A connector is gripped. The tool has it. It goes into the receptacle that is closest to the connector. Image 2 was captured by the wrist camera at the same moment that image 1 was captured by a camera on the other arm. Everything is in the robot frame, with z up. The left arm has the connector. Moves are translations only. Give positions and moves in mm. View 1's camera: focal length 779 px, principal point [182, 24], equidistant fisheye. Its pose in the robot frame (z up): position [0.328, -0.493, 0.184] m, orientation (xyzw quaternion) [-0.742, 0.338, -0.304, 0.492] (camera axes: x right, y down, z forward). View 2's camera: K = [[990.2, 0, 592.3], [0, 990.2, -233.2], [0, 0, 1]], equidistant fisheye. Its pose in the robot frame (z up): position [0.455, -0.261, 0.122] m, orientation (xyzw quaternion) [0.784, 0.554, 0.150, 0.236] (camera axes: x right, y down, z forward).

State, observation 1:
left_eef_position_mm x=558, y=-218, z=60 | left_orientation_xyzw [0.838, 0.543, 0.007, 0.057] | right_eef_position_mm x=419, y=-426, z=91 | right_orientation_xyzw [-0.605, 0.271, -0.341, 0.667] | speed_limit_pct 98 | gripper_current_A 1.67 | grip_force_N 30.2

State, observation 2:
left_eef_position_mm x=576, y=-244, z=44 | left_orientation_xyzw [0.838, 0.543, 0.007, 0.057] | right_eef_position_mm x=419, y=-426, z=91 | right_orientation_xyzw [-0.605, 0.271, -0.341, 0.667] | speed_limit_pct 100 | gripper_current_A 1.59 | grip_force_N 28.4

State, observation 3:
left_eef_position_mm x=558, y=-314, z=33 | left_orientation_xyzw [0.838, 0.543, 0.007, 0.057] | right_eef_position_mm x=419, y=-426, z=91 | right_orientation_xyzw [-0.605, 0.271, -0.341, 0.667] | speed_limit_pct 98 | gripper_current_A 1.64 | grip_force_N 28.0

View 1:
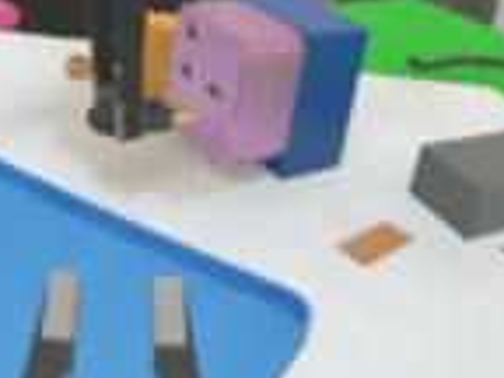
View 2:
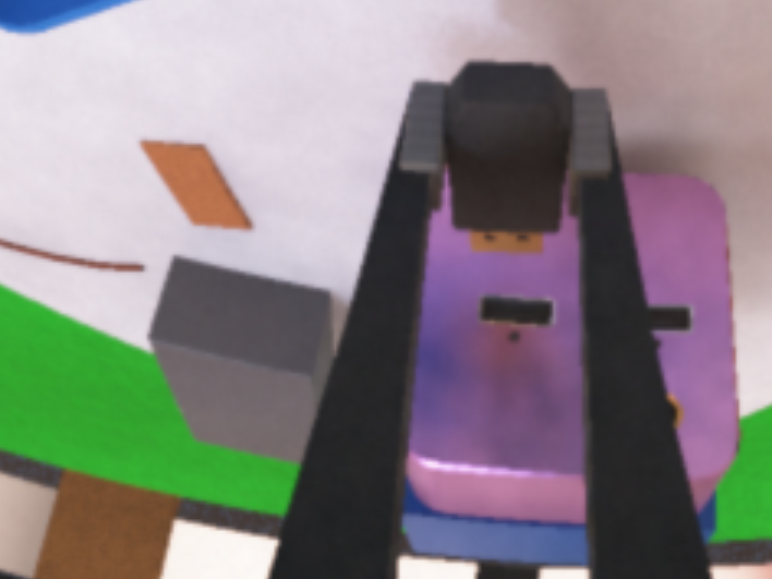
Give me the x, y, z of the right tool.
x=419, y=-426, z=91
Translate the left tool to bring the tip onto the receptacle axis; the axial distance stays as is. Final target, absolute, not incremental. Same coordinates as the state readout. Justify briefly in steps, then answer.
Now at x=558, y=-314, z=33
Move by x=1, y=2, z=7
x: 558 + 1 = 559
y: -314 + 2 = -312
z: 33 + 7 = 40
Answer: x=559, y=-312, z=40
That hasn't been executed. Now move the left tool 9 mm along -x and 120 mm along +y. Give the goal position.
x=549, y=-194, z=33
